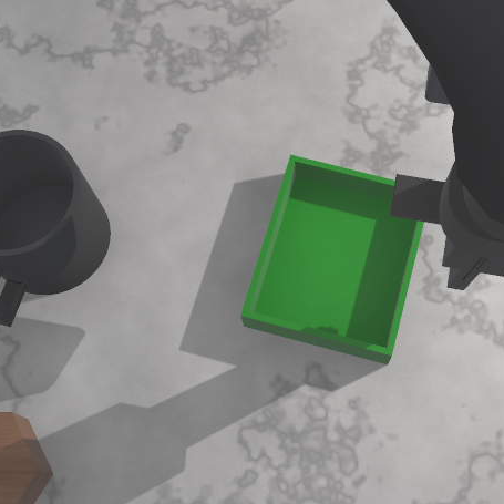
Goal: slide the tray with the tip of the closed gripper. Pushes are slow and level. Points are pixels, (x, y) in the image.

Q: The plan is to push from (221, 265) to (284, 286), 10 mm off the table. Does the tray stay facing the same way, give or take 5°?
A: No.
